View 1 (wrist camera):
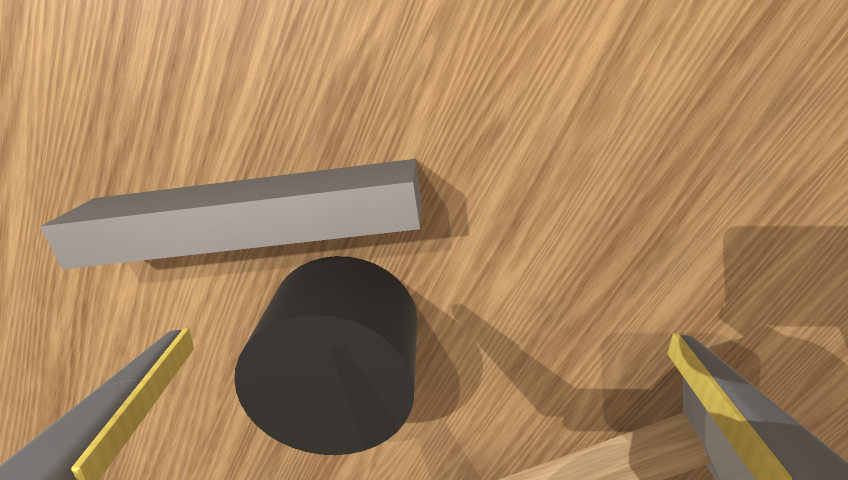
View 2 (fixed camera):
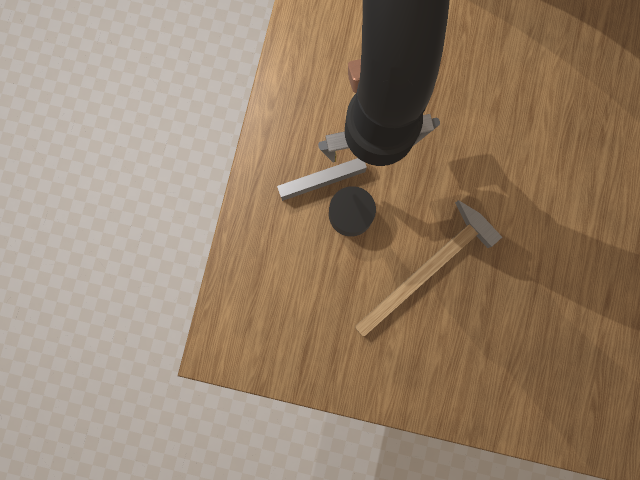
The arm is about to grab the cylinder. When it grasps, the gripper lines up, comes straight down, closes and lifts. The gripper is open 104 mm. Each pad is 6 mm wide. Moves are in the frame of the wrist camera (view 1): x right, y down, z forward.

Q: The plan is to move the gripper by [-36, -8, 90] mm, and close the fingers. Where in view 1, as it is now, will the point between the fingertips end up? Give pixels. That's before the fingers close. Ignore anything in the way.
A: [338, 273]

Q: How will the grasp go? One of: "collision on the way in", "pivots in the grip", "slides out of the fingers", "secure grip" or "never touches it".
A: slides out of the fingers
